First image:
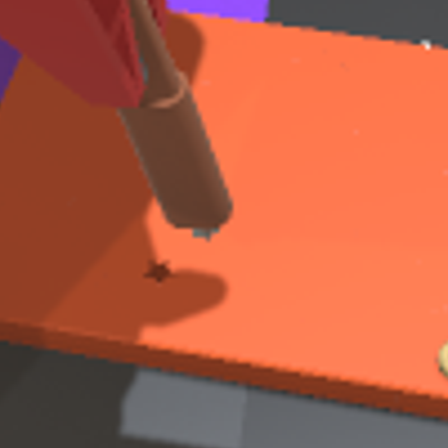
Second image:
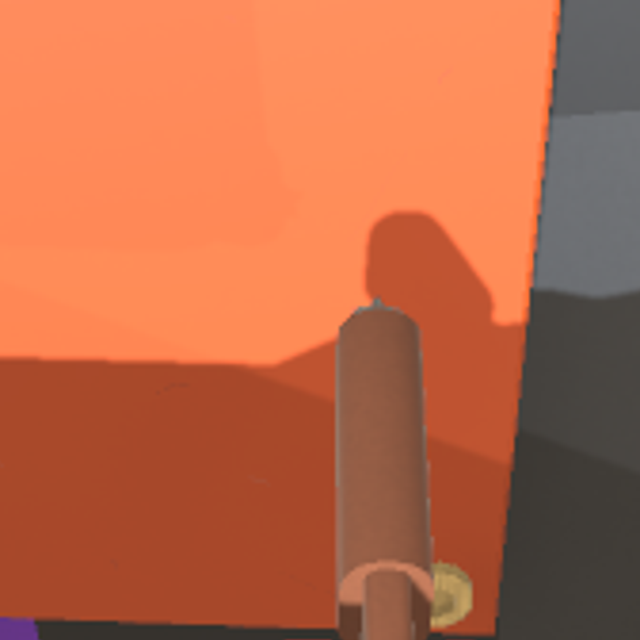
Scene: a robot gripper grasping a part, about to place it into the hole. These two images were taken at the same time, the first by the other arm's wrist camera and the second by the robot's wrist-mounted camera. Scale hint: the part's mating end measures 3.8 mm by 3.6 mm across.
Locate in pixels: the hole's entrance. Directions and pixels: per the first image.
(159, 271)
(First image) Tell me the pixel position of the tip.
(207, 231)
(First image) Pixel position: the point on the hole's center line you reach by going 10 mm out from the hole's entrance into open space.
(151, 229)
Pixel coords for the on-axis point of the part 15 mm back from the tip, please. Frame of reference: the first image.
(179, 161)
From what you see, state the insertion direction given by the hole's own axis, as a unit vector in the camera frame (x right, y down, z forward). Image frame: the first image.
[0.02, 0.58, 0.81]
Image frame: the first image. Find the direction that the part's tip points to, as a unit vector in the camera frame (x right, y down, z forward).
[0.18, 0.58, 0.80]
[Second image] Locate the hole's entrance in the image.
(378, 322)
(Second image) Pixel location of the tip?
(376, 314)
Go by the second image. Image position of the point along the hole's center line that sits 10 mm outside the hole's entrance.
(378, 392)
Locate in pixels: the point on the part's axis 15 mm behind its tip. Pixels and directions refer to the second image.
(380, 457)
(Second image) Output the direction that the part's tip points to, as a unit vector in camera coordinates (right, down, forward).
[0.02, -0.75, 0.66]
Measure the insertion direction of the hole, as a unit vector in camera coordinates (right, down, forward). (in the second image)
[0.05, -0.63, 0.77]
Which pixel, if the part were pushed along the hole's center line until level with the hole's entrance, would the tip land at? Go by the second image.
(376, 239)
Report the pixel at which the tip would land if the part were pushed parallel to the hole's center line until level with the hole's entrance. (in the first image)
(212, 277)
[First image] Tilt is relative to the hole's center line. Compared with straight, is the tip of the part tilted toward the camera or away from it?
The tip is tilted 2° toward the camera.
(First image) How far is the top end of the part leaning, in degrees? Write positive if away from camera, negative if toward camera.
+2°
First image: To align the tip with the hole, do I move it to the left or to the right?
left
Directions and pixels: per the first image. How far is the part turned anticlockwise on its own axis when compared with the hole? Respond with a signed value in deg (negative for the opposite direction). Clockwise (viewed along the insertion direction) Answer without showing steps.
0
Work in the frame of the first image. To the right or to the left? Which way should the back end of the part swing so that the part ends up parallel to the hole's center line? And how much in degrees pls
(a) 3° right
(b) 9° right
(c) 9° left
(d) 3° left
b
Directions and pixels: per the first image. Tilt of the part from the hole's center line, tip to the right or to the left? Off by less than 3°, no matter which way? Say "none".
right
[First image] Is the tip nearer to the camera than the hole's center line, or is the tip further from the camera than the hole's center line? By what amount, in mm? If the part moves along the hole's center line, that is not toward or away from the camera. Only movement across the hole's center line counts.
nearer, 2 mm
